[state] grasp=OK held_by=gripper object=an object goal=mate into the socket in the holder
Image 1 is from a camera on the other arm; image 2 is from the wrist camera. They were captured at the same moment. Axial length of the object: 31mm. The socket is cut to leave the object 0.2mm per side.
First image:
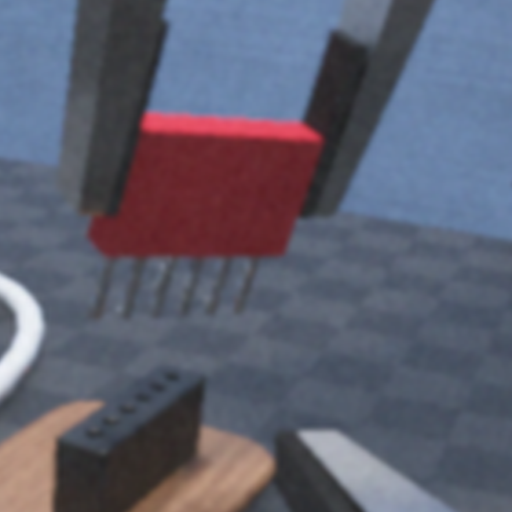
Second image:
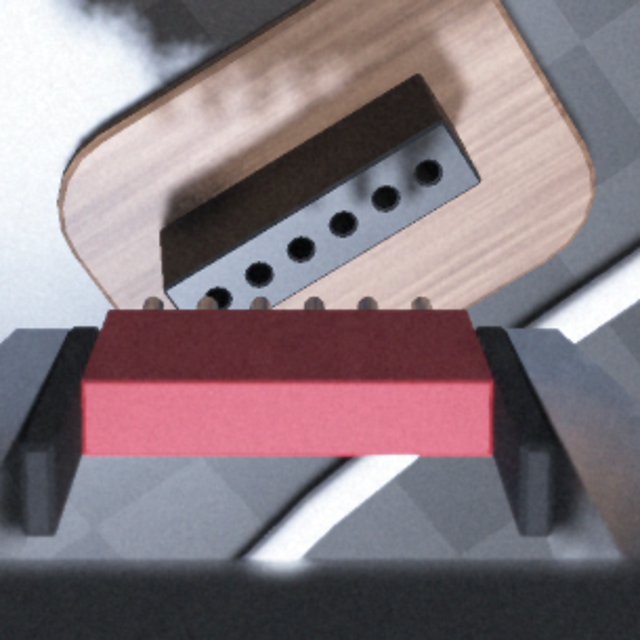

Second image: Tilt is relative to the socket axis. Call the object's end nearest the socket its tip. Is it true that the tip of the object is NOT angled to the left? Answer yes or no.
yes
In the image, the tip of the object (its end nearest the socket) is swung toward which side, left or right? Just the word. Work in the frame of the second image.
right
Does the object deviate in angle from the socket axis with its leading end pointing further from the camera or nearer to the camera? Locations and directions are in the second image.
Further
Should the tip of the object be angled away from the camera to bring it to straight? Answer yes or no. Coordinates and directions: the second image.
no
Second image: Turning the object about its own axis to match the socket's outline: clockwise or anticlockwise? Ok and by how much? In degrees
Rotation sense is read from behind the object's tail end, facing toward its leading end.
Anticlockwise, 32 degrees
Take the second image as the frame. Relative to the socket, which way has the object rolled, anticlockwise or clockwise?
Clockwise
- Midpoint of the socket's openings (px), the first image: x=135, y=403
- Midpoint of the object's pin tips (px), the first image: x=168, y=314
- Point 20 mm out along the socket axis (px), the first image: x=143, y=276
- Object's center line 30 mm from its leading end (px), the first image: x=224, y=129
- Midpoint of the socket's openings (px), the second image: x=322, y=237
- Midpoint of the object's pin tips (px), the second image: x=287, y=306
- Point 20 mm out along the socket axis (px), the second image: x=349, y=334
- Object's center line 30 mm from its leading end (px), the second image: x=287, y=416
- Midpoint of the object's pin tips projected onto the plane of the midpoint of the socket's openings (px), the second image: x=273, y=243
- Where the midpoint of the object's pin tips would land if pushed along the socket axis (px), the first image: x=161, y=396
